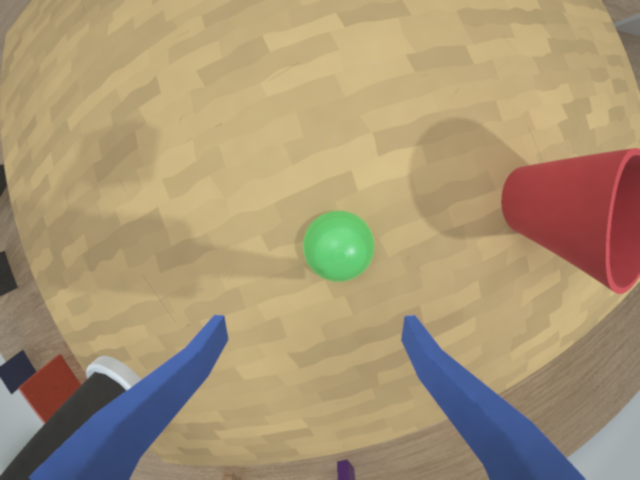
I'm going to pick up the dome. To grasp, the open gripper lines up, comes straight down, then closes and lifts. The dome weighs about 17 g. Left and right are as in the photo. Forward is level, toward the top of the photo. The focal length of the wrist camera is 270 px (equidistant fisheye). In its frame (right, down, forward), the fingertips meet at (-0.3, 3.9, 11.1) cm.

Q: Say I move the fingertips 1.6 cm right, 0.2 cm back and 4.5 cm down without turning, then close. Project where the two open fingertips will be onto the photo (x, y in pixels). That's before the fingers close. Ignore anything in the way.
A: (277, 292) and (407, 291)

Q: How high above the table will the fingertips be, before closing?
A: 2.8 cm

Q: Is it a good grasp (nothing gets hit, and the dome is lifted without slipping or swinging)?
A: No

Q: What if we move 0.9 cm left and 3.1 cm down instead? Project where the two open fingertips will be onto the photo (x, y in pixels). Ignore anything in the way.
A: (228, 298) and (370, 300)

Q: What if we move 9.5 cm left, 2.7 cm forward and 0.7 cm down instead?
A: (83, 259) and (191, 264)
